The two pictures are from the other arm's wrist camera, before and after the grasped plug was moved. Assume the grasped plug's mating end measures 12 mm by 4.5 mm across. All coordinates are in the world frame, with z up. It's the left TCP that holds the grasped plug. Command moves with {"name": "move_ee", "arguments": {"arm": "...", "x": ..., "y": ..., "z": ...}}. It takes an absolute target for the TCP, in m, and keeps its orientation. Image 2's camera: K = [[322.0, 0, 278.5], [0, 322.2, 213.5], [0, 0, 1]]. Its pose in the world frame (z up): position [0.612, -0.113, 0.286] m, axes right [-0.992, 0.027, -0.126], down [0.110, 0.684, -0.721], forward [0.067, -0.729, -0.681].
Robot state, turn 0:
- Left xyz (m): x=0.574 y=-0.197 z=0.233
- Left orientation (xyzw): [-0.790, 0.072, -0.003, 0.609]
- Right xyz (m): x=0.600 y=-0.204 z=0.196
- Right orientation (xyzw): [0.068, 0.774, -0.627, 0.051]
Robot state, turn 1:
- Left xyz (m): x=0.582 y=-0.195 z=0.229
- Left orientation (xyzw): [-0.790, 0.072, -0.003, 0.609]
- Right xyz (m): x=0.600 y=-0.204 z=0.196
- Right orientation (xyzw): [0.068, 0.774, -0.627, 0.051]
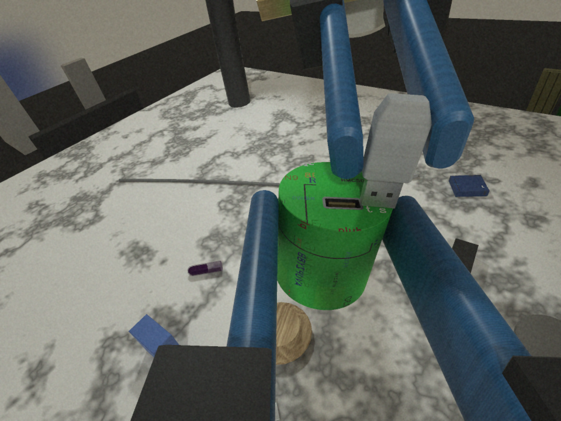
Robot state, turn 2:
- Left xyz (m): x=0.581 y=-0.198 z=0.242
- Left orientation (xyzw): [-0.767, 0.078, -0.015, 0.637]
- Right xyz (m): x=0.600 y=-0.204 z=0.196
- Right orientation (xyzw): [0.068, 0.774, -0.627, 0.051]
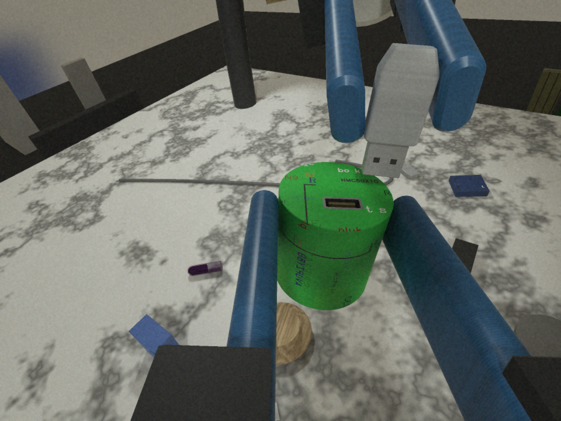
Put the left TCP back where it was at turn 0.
{"name": "move_ee", "arguments": {"arm": "left", "x": 0.574, "y": -0.197, "z": 0.233}}
